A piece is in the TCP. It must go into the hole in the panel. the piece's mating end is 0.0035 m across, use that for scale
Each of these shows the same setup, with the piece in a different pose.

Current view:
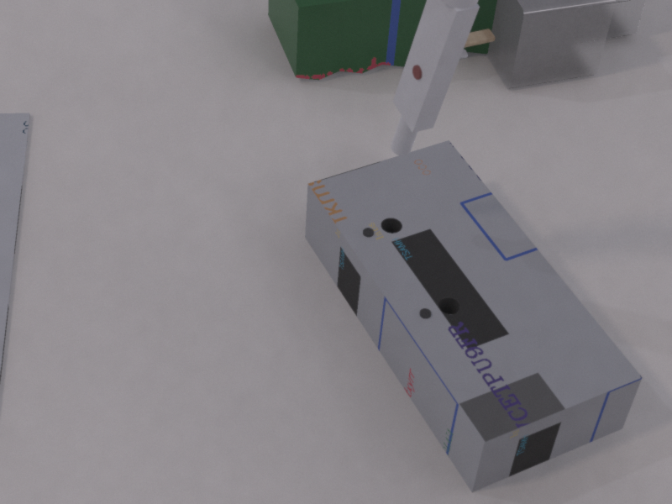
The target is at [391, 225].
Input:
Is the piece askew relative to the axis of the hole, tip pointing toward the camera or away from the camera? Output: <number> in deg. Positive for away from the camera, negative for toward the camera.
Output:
5
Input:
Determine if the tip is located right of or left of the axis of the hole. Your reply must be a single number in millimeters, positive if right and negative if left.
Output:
0
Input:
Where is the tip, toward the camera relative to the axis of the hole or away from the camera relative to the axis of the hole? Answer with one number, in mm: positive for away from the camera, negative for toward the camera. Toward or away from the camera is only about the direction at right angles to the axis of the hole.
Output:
0
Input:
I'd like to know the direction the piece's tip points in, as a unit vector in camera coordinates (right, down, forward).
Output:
[-0.20, 0.59, 0.79]

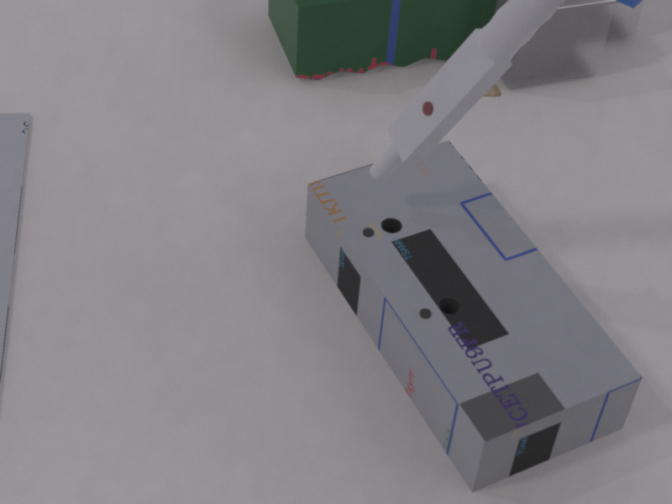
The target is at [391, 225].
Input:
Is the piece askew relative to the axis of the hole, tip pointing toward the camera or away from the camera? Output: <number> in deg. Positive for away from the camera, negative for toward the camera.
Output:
2
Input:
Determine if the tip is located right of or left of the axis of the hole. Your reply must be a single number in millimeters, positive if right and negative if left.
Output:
-4
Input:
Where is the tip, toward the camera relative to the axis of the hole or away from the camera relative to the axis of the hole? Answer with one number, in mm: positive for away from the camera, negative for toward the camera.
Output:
4
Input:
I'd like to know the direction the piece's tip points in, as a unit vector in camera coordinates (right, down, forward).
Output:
[-0.50, 0.53, 0.68]

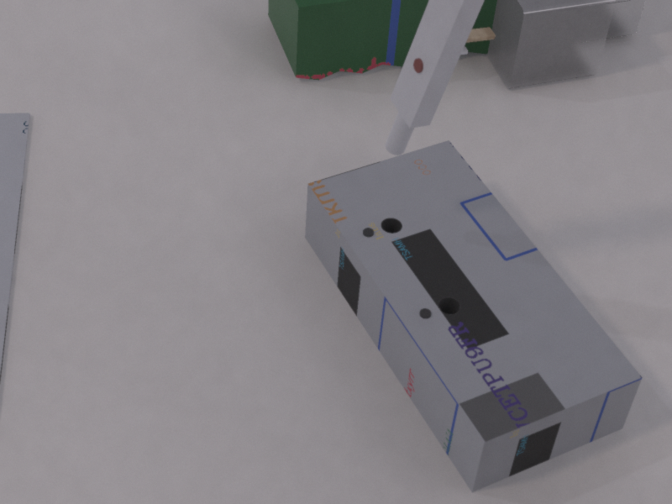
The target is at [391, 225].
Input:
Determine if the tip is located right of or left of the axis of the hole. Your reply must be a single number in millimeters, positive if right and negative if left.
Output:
-1
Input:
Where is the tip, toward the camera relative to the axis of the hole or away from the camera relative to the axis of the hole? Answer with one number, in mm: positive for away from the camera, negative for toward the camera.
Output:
1
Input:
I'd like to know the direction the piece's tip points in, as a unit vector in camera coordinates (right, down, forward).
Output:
[-0.26, 0.64, 0.72]

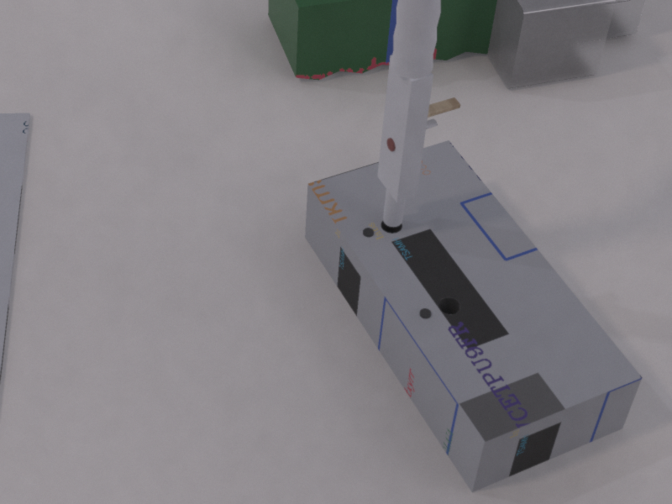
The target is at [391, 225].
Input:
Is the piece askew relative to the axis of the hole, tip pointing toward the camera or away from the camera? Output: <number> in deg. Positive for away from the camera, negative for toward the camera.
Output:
0
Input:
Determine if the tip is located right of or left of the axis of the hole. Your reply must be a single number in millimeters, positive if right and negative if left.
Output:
0
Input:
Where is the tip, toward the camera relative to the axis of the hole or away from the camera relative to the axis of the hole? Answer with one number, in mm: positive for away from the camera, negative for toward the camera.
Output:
0
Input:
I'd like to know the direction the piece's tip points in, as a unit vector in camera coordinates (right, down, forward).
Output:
[-0.06, 0.68, 0.73]

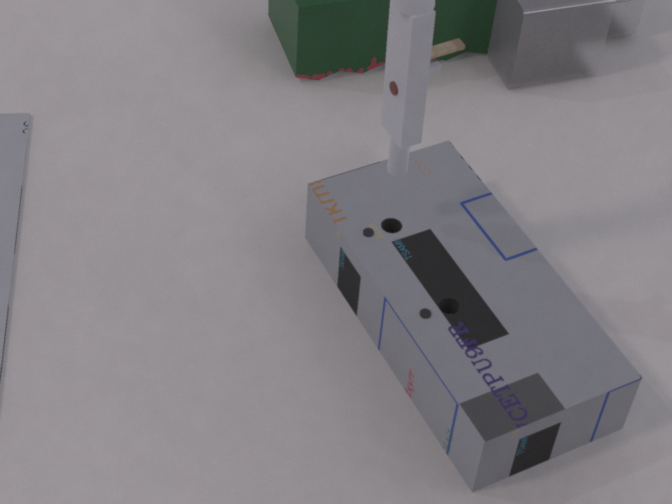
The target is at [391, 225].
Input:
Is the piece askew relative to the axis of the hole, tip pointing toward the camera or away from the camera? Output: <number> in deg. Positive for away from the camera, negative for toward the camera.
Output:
0
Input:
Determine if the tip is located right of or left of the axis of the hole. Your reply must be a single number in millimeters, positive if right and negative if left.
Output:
0
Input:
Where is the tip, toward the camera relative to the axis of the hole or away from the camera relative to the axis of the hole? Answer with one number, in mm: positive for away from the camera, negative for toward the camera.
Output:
1
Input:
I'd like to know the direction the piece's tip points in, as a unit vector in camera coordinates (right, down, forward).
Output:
[-0.03, 0.68, 0.73]

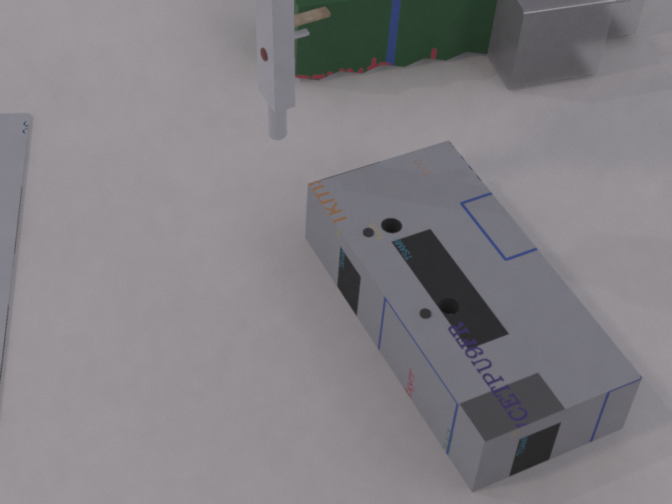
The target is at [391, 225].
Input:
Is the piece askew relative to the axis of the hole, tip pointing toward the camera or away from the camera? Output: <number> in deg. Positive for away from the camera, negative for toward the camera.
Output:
0
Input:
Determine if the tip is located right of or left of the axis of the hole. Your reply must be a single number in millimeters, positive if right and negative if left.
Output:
-22
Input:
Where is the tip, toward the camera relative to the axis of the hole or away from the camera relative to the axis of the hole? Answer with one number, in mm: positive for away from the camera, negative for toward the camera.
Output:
14
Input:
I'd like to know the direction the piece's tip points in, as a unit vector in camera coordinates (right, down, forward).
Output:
[-0.02, 0.69, 0.73]

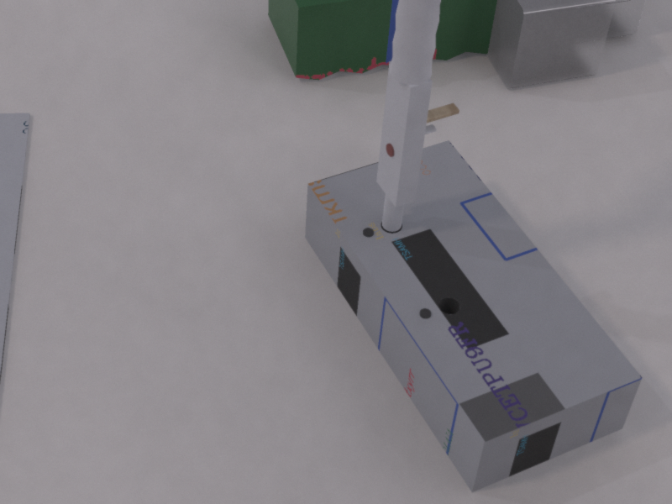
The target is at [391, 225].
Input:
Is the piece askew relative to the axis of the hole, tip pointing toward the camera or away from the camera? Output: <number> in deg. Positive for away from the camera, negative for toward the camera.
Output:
0
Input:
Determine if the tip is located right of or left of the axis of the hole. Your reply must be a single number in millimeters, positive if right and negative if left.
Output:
0
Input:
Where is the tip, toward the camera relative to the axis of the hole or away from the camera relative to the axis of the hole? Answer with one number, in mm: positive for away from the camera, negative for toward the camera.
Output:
0
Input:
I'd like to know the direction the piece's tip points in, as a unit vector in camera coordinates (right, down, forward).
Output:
[-0.06, 0.68, 0.73]

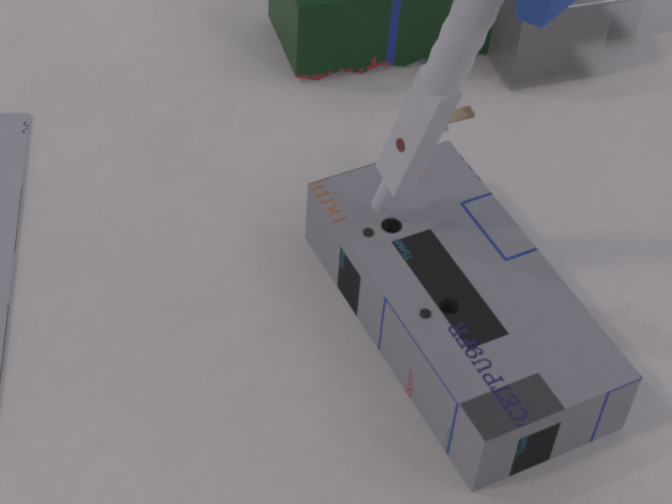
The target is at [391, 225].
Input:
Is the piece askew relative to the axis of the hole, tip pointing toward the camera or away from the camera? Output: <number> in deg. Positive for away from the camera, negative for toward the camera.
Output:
8
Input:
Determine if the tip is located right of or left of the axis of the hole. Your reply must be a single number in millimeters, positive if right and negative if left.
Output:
-2
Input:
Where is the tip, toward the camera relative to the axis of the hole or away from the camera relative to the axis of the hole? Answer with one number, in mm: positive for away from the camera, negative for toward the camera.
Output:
1
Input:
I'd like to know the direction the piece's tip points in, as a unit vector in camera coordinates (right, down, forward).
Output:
[-0.24, 0.53, 0.81]
